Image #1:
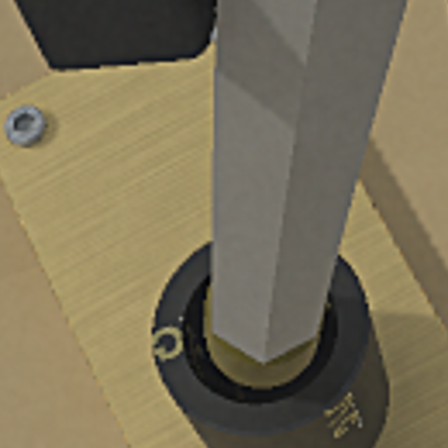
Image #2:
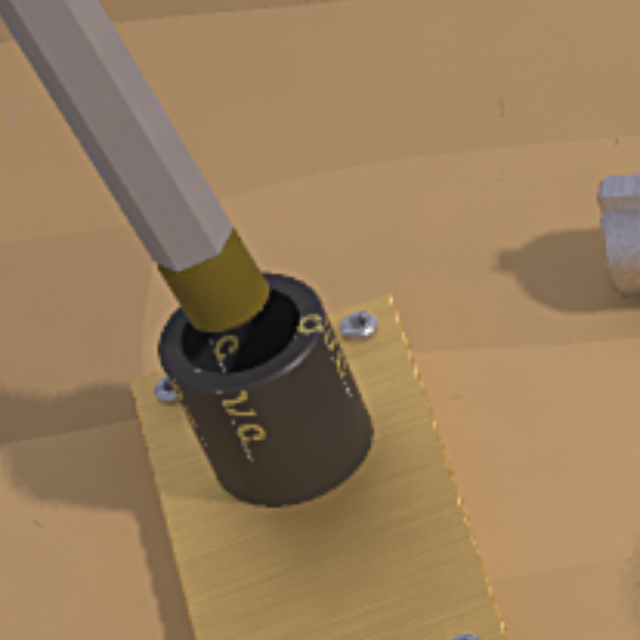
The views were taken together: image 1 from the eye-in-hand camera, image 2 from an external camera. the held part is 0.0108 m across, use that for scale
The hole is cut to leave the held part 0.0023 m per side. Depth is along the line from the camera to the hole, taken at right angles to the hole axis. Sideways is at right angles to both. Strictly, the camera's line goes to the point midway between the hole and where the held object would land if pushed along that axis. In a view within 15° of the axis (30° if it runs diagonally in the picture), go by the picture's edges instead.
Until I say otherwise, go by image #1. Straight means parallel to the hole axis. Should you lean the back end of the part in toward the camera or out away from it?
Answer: away

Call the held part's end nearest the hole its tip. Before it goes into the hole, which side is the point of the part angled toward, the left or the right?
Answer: It's angled toward the left.

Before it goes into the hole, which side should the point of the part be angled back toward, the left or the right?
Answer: It should be angled back toward the right.

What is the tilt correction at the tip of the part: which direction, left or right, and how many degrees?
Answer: Right, 7°

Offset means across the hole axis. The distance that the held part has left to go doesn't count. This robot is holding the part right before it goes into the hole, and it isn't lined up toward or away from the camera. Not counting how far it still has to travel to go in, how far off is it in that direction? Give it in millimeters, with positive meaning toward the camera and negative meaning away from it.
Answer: +1.6 mm
